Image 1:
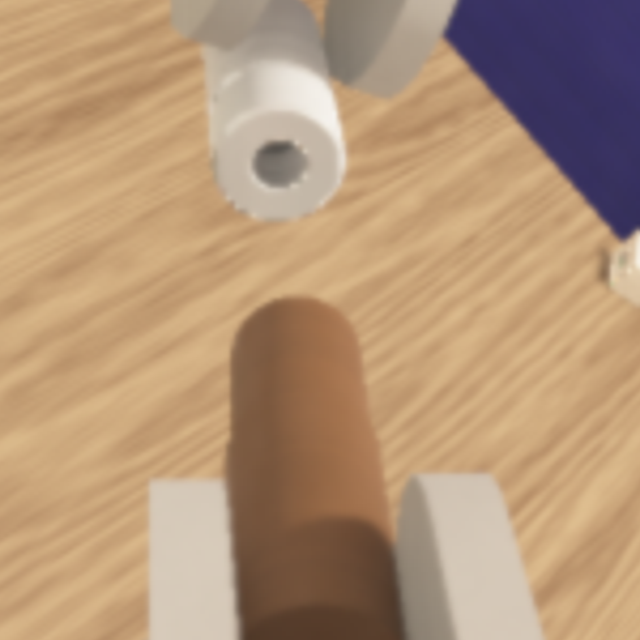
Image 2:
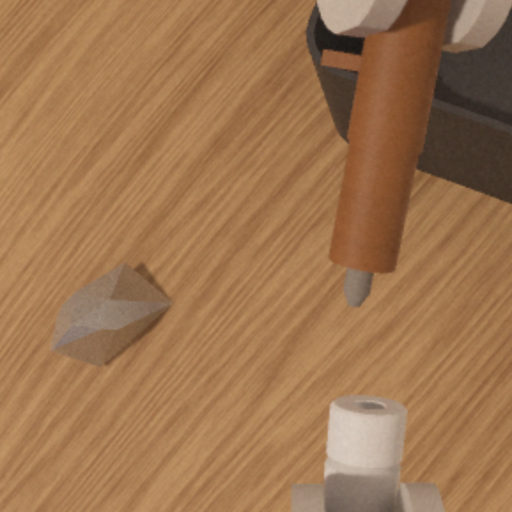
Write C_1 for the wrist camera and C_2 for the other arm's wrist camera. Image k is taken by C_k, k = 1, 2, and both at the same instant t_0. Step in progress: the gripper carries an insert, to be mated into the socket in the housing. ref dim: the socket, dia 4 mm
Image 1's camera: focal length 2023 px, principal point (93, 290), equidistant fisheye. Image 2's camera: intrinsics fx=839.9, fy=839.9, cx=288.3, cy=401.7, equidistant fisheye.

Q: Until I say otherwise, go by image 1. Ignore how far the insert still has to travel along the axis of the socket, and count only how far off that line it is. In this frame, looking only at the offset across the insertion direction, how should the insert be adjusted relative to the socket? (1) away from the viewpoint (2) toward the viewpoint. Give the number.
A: 2

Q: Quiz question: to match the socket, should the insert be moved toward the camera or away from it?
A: Toward it

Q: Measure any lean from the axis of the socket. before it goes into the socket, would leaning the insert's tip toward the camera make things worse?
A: no
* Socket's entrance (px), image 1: (279, 165)
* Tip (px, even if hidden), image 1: (293, 322)
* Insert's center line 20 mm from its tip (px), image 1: (302, 451)
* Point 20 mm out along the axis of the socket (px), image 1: (298, 308)
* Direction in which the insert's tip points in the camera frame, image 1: [0.06, -0.38, 0.92]
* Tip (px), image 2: (353, 305)
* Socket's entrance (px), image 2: (369, 404)
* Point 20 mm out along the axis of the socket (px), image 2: (383, 247)
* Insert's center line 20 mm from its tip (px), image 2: (382, 154)
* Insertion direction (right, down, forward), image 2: [-0.07, 0.96, 0.27]
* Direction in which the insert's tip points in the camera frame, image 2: [-0.16, 0.91, 0.39]
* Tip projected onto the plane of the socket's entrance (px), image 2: (346, 391)
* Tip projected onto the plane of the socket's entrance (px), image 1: (282, 240)

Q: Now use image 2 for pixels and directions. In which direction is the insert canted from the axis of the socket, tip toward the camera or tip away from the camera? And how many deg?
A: 7° away

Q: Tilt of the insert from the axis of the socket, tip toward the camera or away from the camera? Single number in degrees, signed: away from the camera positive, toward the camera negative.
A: 7
